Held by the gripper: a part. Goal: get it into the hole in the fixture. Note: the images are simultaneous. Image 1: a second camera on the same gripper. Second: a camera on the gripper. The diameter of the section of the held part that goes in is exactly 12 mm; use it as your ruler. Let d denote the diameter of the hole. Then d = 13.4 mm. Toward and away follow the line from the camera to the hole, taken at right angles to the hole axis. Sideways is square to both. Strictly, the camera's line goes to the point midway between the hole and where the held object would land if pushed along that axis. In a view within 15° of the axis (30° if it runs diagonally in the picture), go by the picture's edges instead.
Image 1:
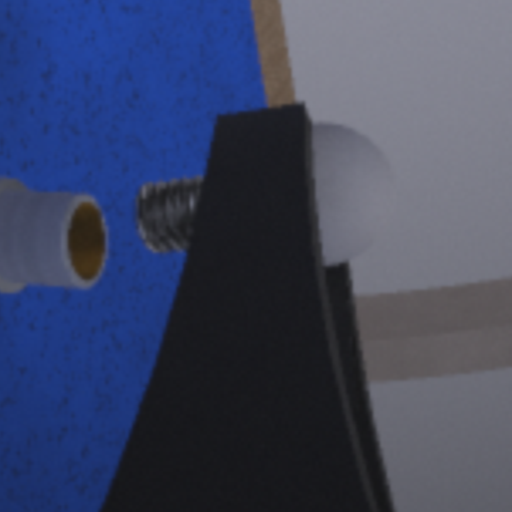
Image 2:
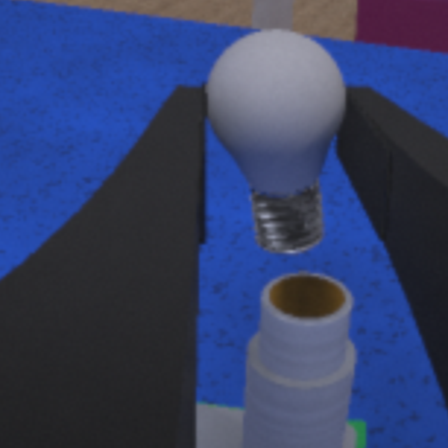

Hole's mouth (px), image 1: [87, 241]
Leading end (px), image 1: [151, 218]
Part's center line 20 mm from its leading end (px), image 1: [278, 201]
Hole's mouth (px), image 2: [307, 296]
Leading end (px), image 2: [290, 238]
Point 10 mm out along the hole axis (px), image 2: [311, 248]
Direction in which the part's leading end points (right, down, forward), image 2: [0.13, 0.96, 0.27]
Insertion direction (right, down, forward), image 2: [-0.02, 0.96, 0.28]
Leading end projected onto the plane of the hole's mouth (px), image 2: [286, 288]
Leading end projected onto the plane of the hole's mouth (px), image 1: [84, 216]
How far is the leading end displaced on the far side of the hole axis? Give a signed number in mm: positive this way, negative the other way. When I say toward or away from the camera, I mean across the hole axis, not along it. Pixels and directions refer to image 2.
1.9
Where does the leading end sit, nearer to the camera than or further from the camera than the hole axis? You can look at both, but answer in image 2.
Further
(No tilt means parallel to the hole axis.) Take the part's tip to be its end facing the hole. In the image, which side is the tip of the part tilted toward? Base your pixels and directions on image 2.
Right
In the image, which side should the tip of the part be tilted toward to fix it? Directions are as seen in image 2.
Left
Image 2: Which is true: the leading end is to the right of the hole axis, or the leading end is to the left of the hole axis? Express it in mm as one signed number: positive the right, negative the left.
-3.7
